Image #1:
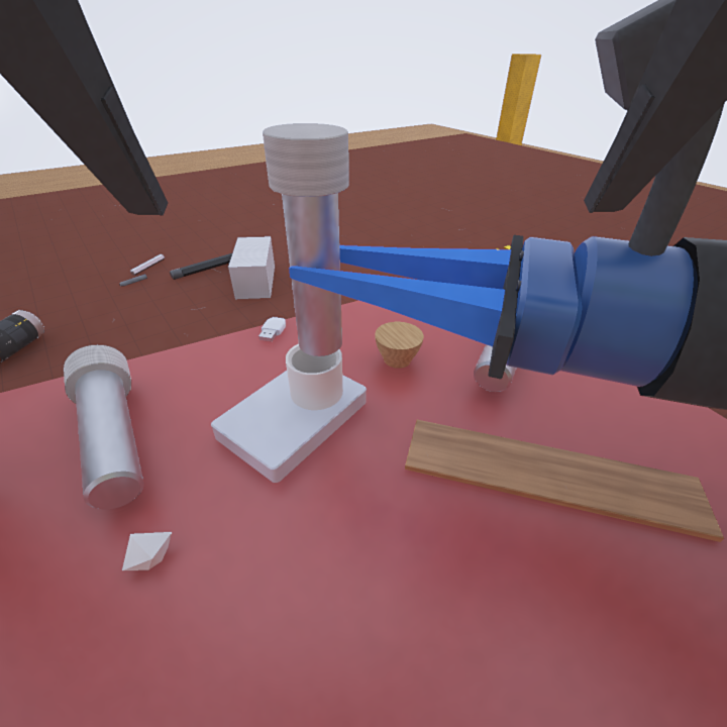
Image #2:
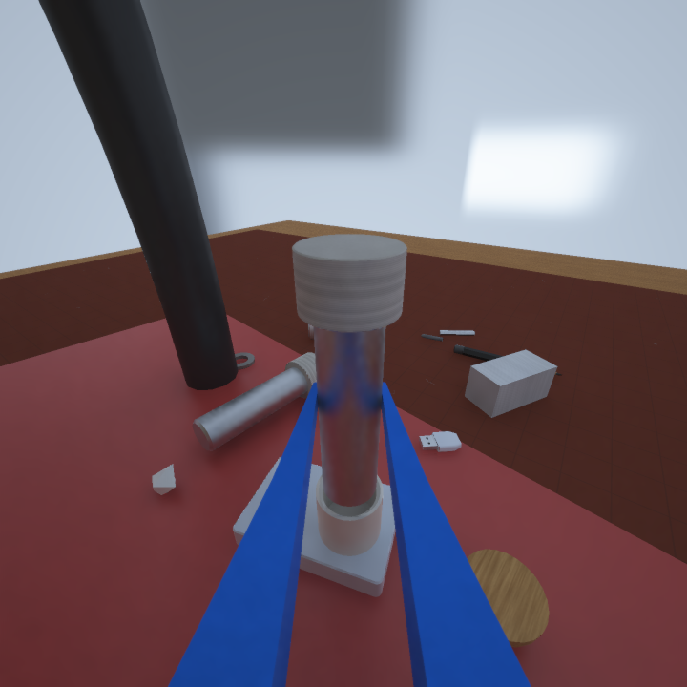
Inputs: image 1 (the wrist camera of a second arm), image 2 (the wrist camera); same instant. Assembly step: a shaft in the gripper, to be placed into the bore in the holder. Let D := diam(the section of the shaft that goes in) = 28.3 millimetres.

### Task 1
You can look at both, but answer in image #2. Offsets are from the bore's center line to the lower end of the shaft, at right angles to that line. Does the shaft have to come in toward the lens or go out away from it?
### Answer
out
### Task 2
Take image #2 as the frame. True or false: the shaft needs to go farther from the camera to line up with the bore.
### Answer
True
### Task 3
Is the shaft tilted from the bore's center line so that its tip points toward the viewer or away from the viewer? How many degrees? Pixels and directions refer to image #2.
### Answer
0°
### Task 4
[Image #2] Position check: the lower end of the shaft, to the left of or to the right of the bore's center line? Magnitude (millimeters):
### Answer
right, 0.1 mm
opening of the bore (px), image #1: (313, 356)
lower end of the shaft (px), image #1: (320, 345)
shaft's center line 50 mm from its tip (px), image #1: (315, 275)
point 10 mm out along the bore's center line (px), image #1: (312, 344)
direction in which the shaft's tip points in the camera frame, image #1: [-0.02, 0.78, 0.62]
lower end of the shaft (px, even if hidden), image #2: (349, 484)
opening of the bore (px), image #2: (349, 488)
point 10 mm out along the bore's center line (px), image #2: (349, 476)
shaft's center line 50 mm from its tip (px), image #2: (349, 411)
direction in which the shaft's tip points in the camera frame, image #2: [0.00, 0.87, 0.49]
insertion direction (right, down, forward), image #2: [0.00, 0.87, 0.49]
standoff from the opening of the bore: 10.7 mm
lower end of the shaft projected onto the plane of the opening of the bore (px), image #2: (349, 497)
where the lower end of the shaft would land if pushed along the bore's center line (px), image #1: (321, 358)
